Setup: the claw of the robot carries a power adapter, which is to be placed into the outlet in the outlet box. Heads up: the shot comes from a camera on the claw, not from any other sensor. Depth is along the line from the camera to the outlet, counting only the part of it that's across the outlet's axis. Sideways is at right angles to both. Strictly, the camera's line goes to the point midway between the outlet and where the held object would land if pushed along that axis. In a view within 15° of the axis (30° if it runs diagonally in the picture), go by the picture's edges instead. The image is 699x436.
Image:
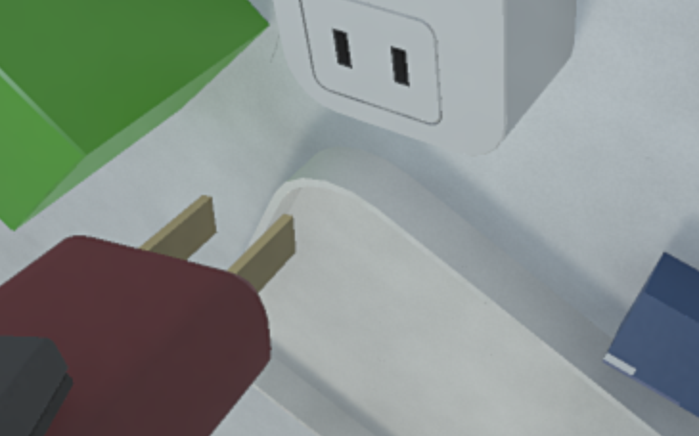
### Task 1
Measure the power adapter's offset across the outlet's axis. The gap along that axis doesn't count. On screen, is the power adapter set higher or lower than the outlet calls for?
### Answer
lower

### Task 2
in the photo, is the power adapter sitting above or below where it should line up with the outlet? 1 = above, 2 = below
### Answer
2

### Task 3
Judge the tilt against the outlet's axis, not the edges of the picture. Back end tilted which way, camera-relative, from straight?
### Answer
Toward the camera.

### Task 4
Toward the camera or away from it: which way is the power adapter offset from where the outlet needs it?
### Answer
Toward

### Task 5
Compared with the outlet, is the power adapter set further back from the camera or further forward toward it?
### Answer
Further forward
